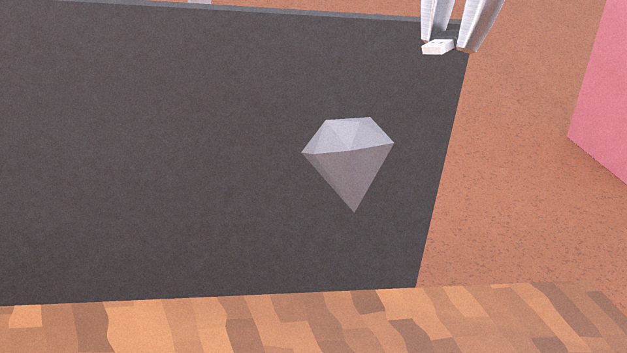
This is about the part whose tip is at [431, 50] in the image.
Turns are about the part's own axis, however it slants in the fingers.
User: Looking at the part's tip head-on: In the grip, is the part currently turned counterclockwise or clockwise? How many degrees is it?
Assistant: counterclockwise, 8 degrees
